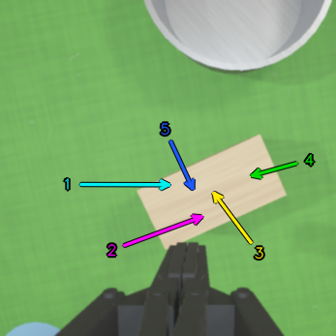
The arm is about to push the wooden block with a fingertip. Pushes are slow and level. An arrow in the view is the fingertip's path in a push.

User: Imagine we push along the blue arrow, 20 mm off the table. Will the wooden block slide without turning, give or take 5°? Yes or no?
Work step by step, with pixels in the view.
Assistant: The push goes from [170, 141] to [192, 188].
In the view, it goes mostly down.
The center of mass is at [211, 188].
The push's line passes left of the center of mass.
Pushing down, left of the center of mass, turns it counterclockwise.
Answer: No
